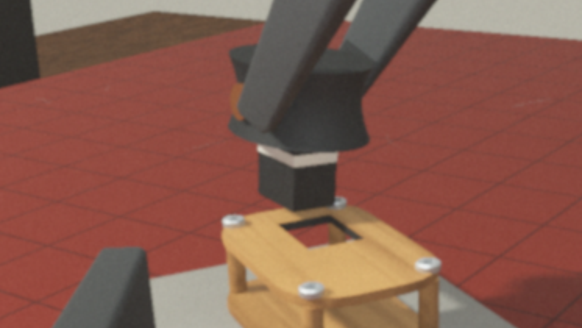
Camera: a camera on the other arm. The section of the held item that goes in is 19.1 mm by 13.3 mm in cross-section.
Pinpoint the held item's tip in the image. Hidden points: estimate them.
[295, 200]

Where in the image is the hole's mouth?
[319, 231]

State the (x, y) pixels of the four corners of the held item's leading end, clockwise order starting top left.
[259, 194], [298, 188], [333, 206], [293, 212]

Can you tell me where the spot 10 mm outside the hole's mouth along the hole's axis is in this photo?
[318, 195]

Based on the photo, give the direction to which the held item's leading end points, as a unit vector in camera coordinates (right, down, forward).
[-0.04, 0.95, 0.30]

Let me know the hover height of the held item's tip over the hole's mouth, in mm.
4.4 mm

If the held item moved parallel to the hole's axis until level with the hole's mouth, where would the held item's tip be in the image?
[296, 215]

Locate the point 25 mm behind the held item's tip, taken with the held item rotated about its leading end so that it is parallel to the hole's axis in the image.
[291, 111]

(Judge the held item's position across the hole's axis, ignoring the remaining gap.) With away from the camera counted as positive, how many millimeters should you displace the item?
-13.3 mm

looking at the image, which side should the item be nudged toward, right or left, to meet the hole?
right

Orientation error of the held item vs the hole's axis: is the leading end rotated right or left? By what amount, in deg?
left, 4°

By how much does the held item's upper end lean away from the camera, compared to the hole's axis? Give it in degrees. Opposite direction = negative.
+1

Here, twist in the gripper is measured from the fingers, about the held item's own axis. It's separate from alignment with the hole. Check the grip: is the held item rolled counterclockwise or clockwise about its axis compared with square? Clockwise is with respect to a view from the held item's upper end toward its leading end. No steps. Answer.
clockwise

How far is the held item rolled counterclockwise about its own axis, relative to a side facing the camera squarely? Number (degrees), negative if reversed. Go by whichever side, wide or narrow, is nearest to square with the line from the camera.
+32
